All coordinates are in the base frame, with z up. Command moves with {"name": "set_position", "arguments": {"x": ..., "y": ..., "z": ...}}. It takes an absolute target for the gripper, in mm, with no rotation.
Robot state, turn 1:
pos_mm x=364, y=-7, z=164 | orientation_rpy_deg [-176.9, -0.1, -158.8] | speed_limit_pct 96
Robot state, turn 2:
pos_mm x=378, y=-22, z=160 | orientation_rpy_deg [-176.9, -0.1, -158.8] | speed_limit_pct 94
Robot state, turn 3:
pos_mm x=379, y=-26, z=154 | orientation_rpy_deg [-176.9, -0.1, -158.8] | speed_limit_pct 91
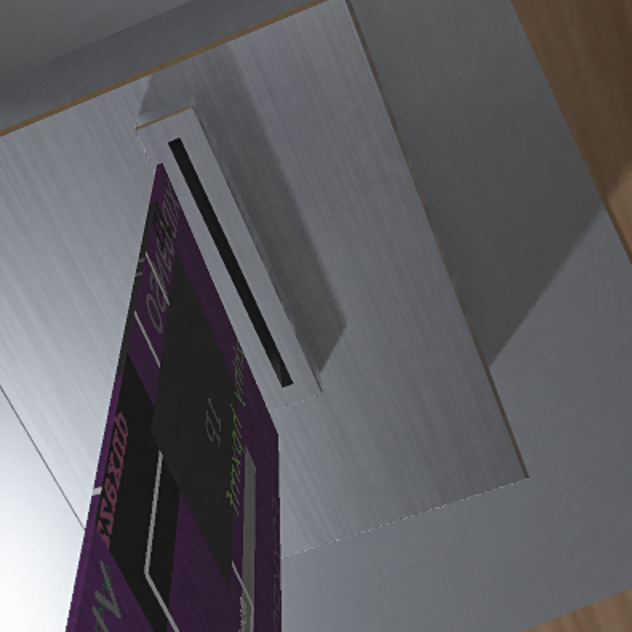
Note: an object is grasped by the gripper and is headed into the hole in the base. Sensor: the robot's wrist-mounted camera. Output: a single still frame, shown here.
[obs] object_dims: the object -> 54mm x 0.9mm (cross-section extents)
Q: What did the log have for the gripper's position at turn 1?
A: x=364, y=-7, z=164

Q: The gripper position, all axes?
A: x=379, y=-26, z=154
